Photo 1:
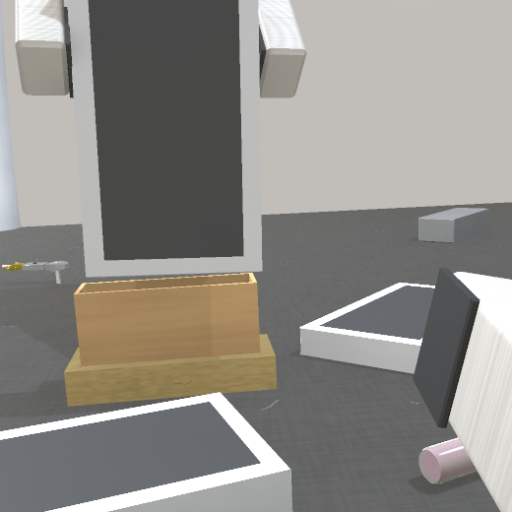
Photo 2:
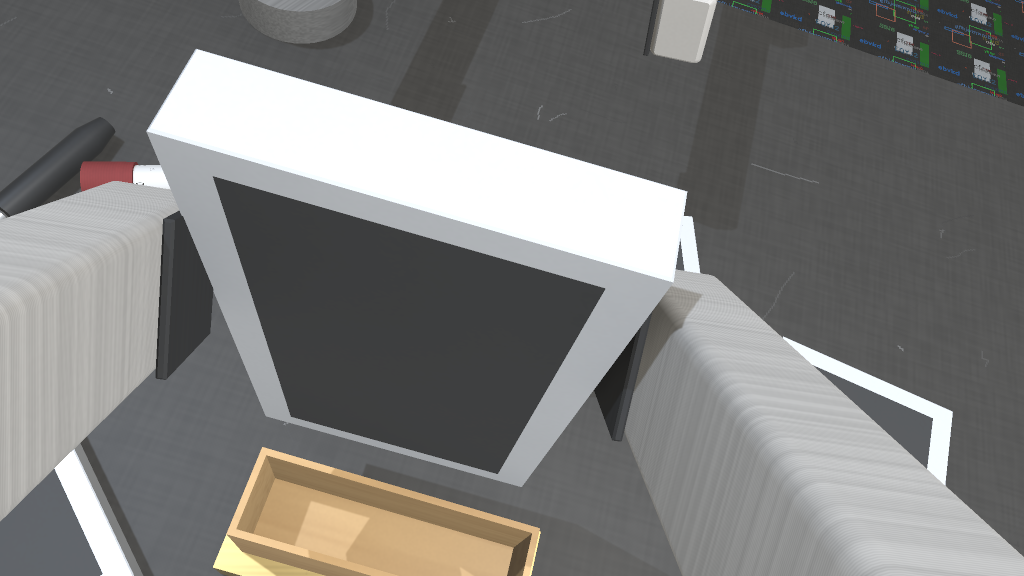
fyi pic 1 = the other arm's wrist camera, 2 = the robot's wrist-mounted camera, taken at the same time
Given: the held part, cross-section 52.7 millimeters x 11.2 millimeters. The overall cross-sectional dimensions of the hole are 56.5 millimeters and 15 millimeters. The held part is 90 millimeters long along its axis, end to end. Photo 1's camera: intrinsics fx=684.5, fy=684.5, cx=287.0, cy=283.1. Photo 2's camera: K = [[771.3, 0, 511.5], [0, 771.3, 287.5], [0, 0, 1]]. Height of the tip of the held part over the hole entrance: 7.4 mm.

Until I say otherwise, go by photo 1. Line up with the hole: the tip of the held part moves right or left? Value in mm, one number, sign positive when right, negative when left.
-2.9

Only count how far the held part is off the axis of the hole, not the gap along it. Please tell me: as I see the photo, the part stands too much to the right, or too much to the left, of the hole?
Too much to the right

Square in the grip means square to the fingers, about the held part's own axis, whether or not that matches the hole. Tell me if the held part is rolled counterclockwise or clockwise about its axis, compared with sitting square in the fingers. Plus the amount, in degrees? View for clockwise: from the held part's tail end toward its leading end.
8° clockwise

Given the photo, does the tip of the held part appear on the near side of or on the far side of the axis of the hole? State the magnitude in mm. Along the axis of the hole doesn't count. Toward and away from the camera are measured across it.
19.3 mm to the near side
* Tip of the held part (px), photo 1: (175, 271)
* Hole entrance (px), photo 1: (167, 282)
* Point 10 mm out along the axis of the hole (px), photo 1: (165, 253)
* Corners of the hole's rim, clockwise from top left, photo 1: (85, 283), (248, 273), (252, 282), (78, 293)
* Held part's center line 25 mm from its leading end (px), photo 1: (172, 190)
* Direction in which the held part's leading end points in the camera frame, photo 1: [0.01, 0.98, 0.20]
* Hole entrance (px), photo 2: (389, 531)
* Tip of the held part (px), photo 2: (402, 425)
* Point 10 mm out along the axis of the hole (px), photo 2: (391, 522)
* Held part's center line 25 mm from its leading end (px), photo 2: (406, 384)
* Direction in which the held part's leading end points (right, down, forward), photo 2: [-0.15, 0.45, 0.88]
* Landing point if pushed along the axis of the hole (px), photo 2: (400, 435)
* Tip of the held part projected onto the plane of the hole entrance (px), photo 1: (177, 294)

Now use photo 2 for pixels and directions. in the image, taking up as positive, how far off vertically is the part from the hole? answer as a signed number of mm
+19.5 mm

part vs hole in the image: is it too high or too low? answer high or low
high
